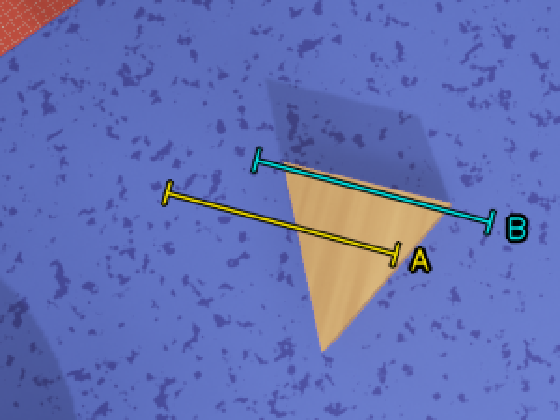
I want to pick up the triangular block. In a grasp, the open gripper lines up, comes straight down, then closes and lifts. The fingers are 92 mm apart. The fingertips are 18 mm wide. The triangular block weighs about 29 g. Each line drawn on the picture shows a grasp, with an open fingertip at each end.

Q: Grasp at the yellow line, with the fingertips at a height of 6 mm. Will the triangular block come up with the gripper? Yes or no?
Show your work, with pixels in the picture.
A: Open fingertips: (167, 193) and (395, 254)
Way in: a finger hits the triangular block at (401, 234).
Answer: No
